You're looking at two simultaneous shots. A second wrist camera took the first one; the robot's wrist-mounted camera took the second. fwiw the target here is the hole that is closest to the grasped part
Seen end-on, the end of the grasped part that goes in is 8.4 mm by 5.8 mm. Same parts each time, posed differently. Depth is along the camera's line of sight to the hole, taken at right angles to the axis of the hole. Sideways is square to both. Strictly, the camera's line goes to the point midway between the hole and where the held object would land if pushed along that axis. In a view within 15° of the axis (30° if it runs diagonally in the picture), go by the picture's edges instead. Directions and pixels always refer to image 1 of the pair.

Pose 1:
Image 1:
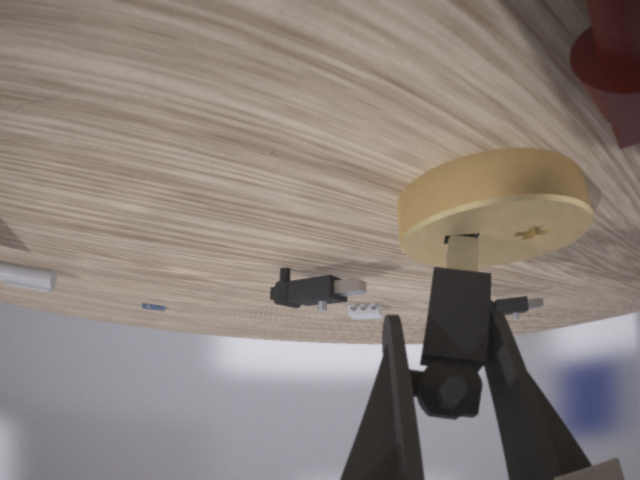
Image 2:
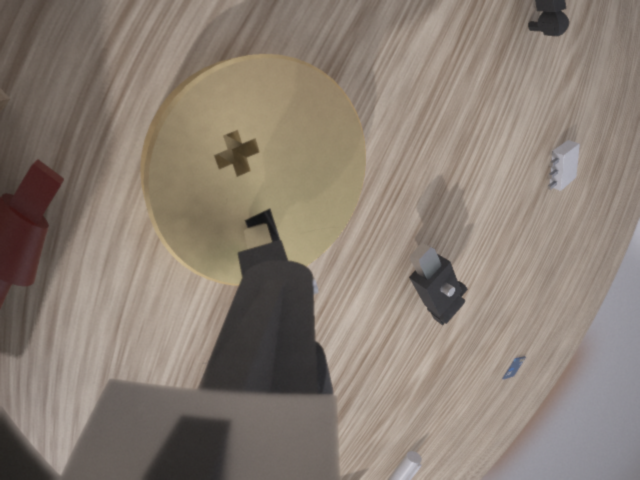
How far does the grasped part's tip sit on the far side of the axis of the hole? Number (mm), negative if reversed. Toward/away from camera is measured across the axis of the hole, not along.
-2.1

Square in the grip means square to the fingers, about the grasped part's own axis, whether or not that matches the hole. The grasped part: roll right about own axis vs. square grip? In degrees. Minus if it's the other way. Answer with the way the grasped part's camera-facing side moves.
-11

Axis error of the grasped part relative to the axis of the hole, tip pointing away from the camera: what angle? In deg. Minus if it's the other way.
18
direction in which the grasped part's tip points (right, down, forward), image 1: [0.26, -0.82, 0.52]
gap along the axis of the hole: 1.4 mm

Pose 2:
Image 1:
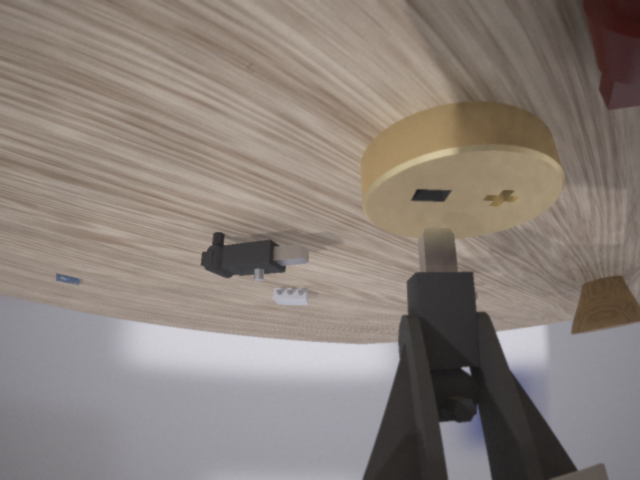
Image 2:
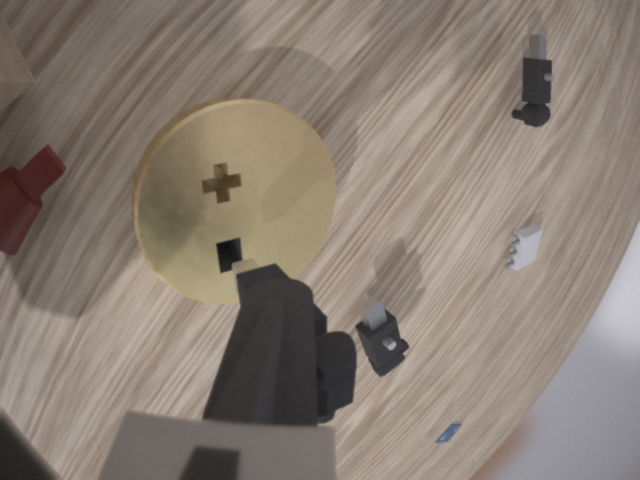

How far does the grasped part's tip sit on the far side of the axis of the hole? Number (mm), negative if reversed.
0.0

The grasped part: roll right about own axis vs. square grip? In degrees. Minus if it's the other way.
0

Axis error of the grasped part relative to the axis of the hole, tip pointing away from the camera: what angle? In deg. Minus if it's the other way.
0
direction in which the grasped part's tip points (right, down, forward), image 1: [0.01, -0.94, 0.33]
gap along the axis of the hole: 10.2 mm

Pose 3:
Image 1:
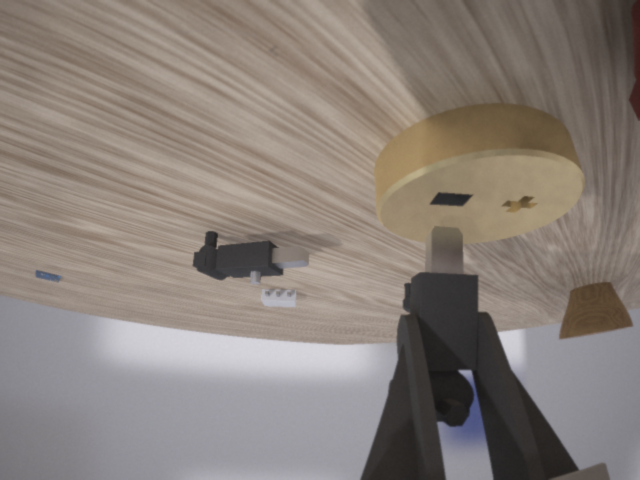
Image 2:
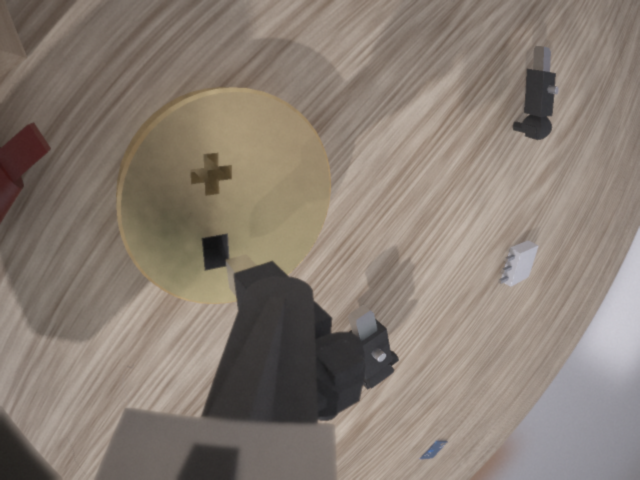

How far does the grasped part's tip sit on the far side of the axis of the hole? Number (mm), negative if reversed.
1.9

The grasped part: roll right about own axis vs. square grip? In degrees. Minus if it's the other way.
0

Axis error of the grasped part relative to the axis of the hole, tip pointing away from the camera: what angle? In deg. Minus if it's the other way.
-3
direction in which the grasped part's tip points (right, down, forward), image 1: [0.07, -0.96, 0.25]
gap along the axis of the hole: 7.2 mm
